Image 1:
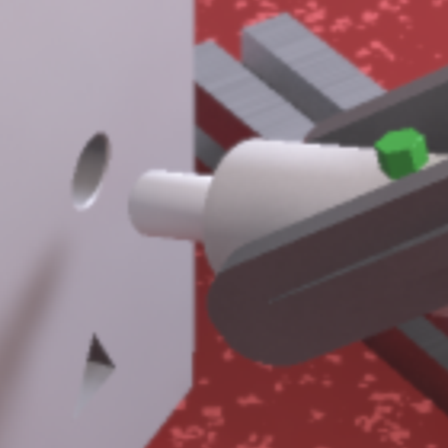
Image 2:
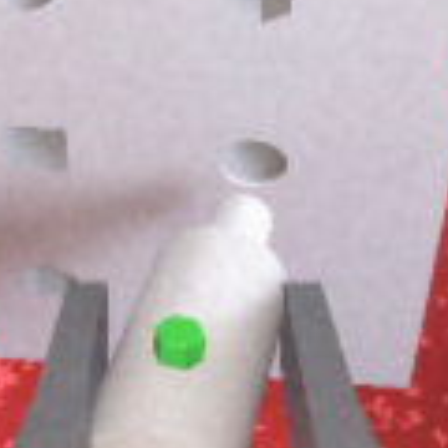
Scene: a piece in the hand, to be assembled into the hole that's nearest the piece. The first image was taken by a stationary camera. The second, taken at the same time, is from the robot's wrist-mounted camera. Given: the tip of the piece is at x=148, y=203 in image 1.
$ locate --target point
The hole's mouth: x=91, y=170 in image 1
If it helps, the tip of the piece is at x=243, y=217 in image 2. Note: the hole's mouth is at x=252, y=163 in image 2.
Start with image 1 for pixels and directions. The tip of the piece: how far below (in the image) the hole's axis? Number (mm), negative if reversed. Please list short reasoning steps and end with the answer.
Tip at x=148, y=203, hole at x=91, y=170
Gap along the axis ≈ 7.6 mm
Pushed straight in, it lands at x=88, y=187
Its miss has a component of 16.6 px down in the image
Scale that way ≈ 8.76 px/mm
Offset = 16.6 / 8.76 = 1.9 mm
Answer: +1.9

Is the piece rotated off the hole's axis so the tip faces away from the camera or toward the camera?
Away
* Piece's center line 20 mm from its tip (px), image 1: x=290, y=218
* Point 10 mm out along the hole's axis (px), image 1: x=170, y=191
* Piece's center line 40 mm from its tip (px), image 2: x=170, y=429
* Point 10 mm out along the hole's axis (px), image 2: x=248, y=223
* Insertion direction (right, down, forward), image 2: [0.08, -0.72, 0.69]
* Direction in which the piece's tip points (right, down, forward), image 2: [0.22, -0.49, 0.84]
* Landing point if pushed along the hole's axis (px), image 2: x=246, y=172

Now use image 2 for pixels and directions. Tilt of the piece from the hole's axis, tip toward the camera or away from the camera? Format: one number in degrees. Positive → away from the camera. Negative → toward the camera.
+16
